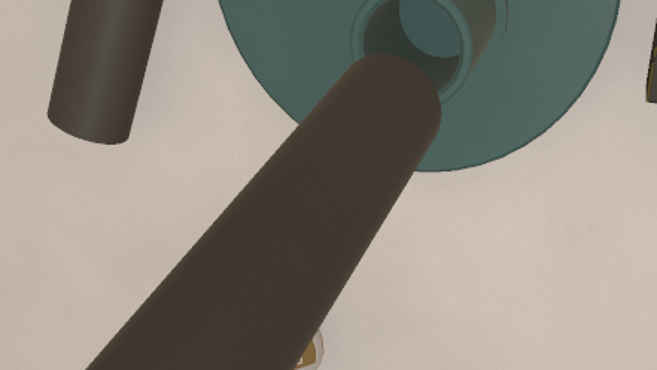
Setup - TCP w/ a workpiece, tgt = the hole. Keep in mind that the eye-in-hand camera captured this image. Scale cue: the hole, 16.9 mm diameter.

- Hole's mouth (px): (410, 48)
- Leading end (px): (388, 107)
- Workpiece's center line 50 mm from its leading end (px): (277, 259)
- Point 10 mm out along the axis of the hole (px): (399, 61)
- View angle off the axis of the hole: 16 degrees
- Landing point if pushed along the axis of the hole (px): (417, 71)

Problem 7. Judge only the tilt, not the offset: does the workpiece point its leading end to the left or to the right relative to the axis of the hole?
Right

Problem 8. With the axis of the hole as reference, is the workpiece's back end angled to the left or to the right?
Left

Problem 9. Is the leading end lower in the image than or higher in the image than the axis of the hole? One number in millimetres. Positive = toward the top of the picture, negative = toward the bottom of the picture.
-3.8

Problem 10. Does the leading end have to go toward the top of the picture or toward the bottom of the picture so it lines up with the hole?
Up

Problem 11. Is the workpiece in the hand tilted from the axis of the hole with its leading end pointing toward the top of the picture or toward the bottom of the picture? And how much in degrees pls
Up, 7 degrees

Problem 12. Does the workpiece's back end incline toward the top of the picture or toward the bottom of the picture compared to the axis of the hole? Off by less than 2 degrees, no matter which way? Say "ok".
Down
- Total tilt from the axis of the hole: 8 degrees
